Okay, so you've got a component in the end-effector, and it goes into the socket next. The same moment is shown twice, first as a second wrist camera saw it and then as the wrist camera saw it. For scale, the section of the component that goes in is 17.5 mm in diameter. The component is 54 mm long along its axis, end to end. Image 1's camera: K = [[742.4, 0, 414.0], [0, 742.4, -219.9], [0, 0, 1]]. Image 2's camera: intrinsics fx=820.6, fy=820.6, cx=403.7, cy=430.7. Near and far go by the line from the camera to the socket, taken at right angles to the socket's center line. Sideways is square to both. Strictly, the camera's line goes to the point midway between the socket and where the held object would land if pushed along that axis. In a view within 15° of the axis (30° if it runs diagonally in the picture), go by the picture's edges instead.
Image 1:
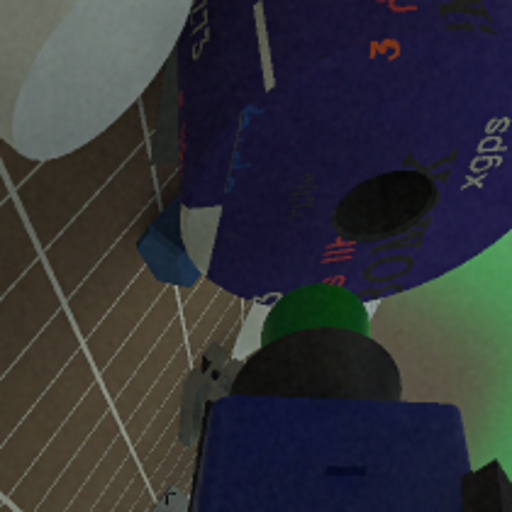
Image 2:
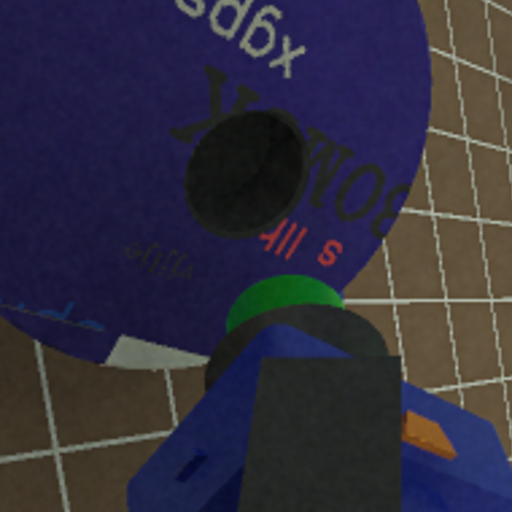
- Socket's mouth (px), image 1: (385, 207)
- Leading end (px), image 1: (316, 326)
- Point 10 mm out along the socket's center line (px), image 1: (400, 262)
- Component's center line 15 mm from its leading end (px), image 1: (316, 422)
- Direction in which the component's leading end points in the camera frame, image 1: [-0.13, -0.20, 0.97]
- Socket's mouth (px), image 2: (249, 177)
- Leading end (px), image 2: (286, 320)
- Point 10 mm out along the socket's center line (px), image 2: (282, 212)
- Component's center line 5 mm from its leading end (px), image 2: (291, 343)
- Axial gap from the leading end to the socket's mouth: 13.3 mm
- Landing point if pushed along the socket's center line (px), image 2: (246, 272)
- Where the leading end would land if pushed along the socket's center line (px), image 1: (303, 246)
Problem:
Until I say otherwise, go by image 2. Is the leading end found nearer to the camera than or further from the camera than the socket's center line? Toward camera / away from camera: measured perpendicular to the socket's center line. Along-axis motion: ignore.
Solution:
Further
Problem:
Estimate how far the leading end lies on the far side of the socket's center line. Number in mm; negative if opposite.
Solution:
12.6
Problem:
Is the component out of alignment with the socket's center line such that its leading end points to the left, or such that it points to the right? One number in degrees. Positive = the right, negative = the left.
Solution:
17
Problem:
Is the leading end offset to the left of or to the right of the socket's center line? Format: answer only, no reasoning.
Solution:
Left
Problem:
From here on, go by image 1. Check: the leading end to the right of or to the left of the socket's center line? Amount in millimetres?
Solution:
Left, 15.5 mm
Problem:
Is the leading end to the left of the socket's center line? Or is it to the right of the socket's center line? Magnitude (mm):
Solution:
Left, 15.5 mm
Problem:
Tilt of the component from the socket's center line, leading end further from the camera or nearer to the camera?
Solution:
Further
